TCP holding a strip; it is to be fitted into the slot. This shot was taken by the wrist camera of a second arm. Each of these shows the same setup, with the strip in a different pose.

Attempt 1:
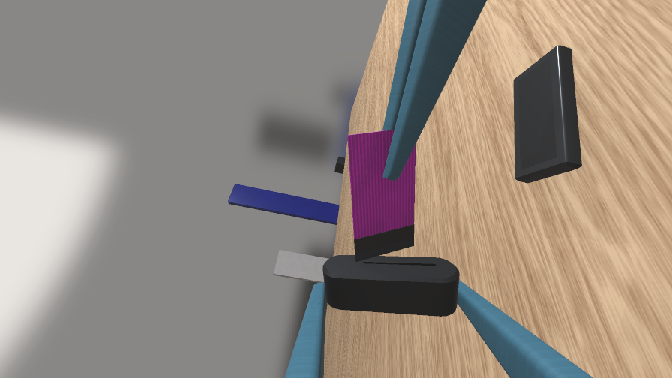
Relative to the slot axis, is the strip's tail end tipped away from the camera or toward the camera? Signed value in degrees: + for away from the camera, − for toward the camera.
0
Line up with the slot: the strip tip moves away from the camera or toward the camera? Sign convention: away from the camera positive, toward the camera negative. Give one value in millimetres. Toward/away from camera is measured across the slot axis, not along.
-4.6
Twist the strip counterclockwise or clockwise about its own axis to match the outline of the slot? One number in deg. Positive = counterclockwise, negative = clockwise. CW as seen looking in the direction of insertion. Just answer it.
-29
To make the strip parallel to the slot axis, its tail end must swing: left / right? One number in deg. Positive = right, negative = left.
0
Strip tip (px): (385, 253)
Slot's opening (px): (398, 263)
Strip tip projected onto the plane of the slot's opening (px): (385, 255)
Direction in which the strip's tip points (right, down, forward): [0.08, 0.95, 0.32]

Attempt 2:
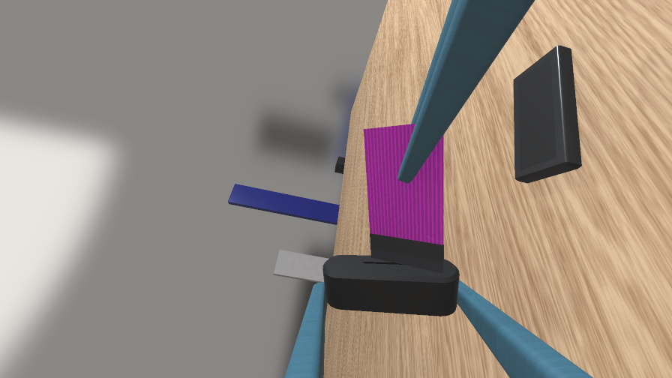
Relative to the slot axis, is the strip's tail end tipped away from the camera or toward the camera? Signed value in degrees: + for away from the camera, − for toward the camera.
7
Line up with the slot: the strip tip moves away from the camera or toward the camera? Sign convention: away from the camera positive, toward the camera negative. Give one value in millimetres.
5.7
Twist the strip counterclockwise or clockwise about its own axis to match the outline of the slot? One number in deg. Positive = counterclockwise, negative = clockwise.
25
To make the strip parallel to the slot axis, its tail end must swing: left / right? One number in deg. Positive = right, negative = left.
2
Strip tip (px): (404, 264)
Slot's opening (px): (398, 263)
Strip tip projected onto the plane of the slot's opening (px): (404, 272)
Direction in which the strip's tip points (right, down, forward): [0.08, 0.98, 0.19]

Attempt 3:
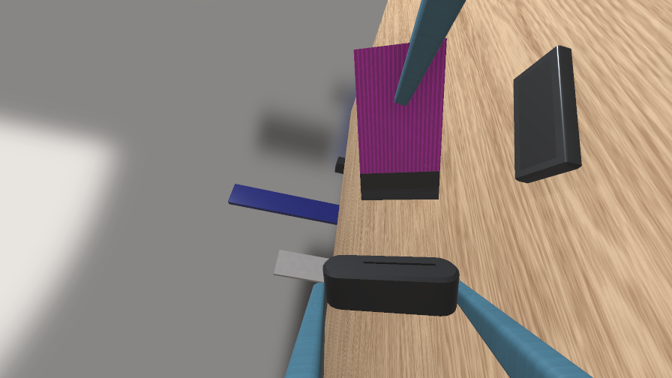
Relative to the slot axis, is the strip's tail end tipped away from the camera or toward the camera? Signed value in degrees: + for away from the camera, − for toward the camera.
0
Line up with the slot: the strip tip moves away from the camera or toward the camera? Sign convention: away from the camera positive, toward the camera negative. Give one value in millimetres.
0.0
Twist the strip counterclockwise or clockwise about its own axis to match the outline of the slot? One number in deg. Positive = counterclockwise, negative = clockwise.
0
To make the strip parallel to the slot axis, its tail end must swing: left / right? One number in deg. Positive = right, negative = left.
0
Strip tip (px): (398, 199)
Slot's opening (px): (398, 263)
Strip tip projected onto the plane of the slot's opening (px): (398, 263)
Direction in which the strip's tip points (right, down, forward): [0.08, 0.95, 0.32]

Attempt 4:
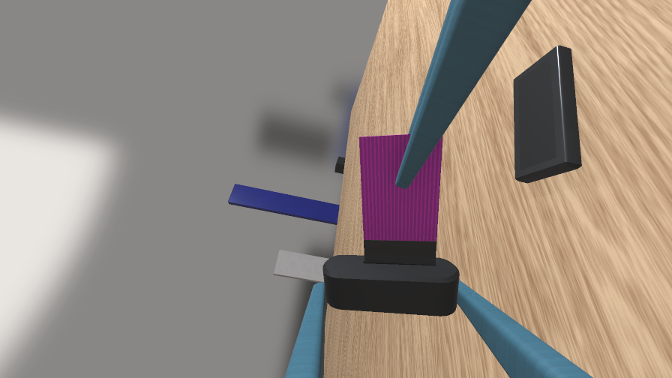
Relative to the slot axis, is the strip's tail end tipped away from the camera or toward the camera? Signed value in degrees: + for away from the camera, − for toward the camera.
0
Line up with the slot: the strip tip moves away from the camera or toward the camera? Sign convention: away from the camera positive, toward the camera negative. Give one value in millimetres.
0.3
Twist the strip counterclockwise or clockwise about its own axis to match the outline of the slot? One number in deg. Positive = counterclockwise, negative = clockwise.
0
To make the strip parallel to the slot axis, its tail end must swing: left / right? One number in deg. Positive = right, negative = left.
0
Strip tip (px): (399, 263)
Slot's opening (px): (398, 263)
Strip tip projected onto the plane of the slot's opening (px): (399, 263)
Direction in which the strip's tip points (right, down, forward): [0.07, 0.95, 0.32]

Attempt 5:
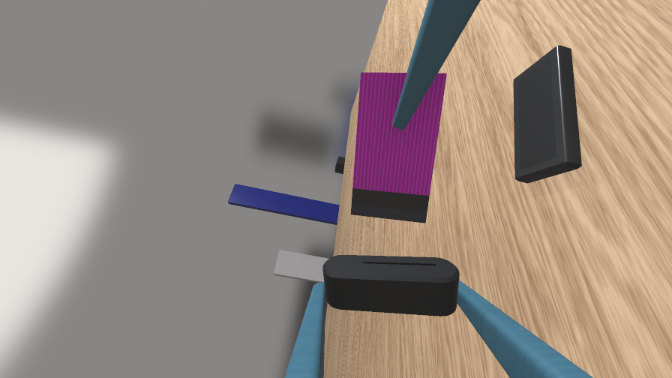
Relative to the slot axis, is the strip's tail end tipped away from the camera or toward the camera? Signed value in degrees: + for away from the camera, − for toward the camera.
7
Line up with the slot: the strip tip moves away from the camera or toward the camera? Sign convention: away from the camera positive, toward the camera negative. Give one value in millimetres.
1.4
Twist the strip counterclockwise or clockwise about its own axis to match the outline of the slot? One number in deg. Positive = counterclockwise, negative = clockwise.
2
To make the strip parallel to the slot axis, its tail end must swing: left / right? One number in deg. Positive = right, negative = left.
-6
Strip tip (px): (387, 218)
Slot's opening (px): (398, 263)
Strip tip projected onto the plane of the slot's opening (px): (387, 264)
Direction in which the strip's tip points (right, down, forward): [-0.05, 0.97, 0.23]

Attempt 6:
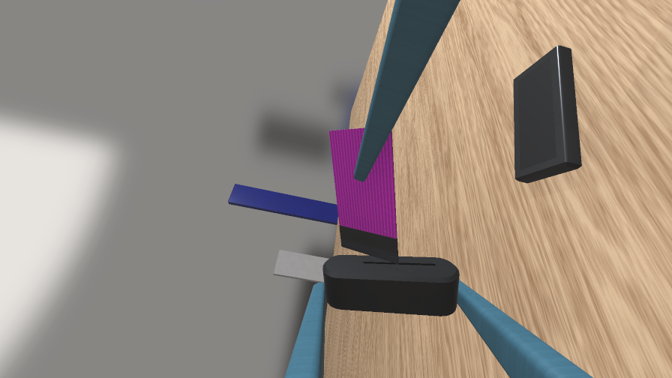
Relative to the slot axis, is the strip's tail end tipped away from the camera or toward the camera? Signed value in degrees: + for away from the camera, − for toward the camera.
3
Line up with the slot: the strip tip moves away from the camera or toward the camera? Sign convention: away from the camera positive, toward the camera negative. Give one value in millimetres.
-1.3
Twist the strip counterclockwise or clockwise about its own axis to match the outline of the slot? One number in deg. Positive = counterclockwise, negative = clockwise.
31
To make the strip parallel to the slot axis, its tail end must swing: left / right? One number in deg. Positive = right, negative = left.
2
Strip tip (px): (367, 254)
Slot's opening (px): (398, 263)
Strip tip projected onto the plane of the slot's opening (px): (367, 260)
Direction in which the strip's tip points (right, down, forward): [0.11, 0.96, 0.25]

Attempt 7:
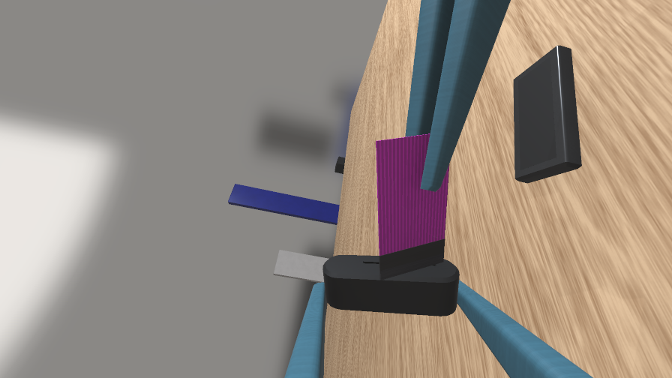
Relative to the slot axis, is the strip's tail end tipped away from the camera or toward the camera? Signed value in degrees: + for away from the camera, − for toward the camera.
0
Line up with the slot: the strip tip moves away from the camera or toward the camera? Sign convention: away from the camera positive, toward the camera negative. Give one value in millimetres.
4.0
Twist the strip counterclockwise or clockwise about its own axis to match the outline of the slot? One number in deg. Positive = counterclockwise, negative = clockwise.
-27
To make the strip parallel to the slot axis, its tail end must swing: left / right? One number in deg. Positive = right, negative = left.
0
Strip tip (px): (412, 270)
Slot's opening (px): (398, 263)
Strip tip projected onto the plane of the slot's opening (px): (412, 270)
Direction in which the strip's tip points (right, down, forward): [0.08, 0.95, 0.32]

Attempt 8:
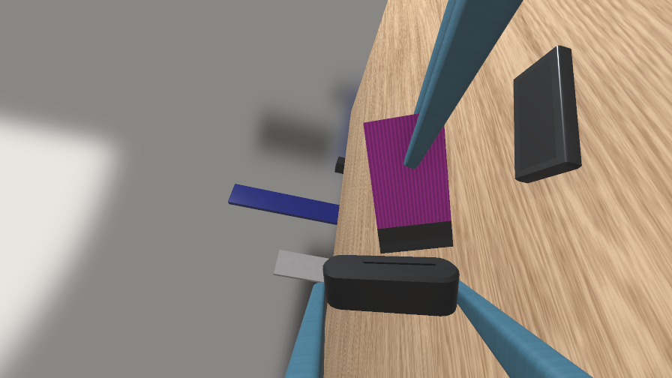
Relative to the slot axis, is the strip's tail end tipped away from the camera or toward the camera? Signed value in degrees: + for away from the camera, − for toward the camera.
6
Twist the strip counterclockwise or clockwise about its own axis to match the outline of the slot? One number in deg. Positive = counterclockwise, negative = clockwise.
-5
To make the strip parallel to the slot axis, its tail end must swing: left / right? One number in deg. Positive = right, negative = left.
6
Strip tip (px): (416, 249)
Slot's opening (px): (398, 263)
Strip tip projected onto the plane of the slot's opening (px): (415, 263)
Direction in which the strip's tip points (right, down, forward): [0.16, 0.97, 0.19]
